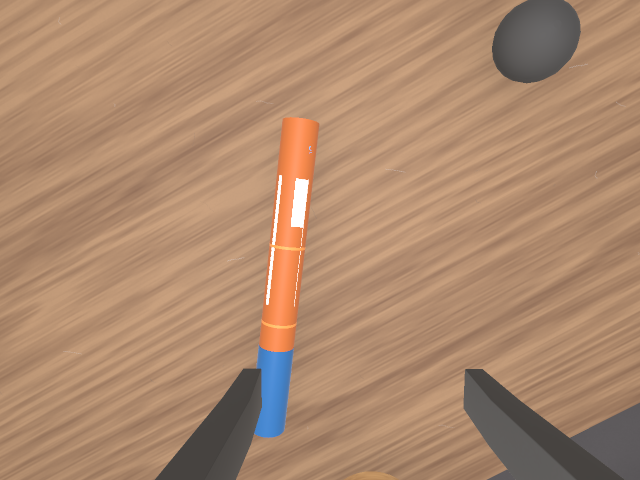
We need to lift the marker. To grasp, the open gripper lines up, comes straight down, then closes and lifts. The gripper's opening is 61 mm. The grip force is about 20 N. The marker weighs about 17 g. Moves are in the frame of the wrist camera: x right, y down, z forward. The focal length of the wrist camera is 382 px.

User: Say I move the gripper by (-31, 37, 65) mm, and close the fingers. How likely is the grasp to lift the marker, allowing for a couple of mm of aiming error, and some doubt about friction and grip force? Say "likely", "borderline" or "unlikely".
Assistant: likely

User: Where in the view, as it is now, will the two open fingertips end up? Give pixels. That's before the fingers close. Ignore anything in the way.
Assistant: (216, 413) and (345, 413)

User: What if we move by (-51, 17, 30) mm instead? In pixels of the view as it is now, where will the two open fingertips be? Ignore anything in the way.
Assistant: (138, 402) and (298, 403)
